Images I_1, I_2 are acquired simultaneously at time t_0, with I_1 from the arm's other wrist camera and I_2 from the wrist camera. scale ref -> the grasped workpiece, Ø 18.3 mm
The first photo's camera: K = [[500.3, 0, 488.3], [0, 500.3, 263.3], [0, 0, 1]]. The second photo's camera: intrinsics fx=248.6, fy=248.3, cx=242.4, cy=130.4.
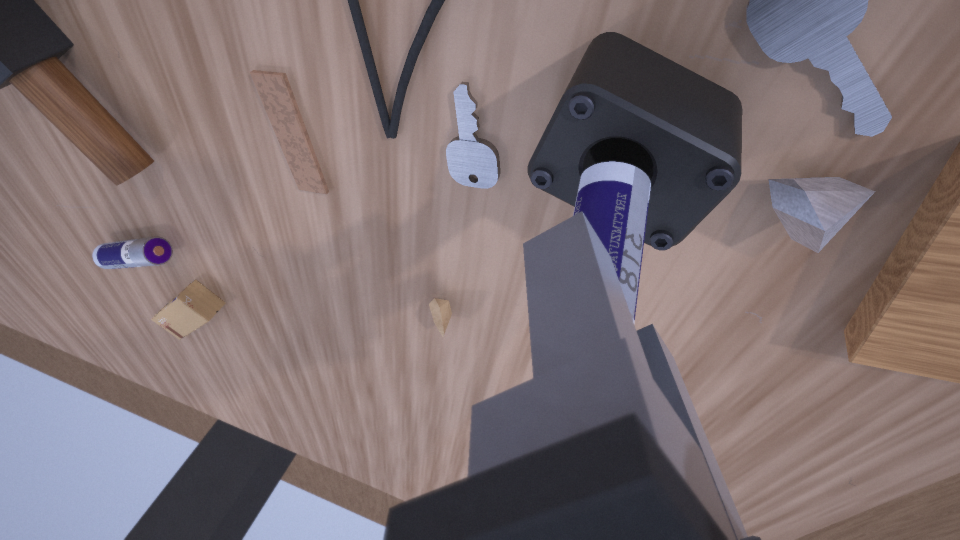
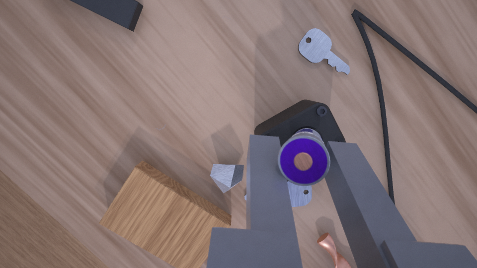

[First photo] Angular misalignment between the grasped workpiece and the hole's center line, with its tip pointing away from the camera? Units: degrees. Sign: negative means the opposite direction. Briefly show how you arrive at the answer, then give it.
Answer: If it were straight, the grasped workpiece would be seen about 36° from end-on
It's seen about 53° from end-on
Its tail end leans 53 - 36 = 17° farther from the camera, so its tip points closer to the camera
Final answer: -17
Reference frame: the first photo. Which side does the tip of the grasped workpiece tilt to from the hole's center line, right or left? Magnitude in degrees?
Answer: 6° left
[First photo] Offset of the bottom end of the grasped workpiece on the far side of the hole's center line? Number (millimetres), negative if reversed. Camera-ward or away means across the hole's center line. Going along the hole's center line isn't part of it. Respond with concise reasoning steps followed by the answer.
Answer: The first photo: tip at (614,182), hole at (616,170)
The second photo: tip at (306,143), hole at (306,142)
Let g be the gap along the axis, d the offset away from the first photo's camera, and s the offset to the right in the first photo
s ≈ 0.4 mm
In the first photo it looks 3.1 mm out along the axis: 0.57 g + 0.82 d = 3.1
In the second photo it looks 0.4 mm out along the axis: 0.35 g - 0.94 d - 0.07 s = 0.4
Solving: g = 4.0 mm, d = 1.0 mm
Final answer: 1.0
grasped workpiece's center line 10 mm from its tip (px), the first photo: (609,214)
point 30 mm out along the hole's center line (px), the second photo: (322,156)
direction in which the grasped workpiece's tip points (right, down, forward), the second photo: [0.27, -0.05, 0.96]
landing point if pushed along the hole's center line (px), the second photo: (305,141)
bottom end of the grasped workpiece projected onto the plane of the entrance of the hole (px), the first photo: (617,174)
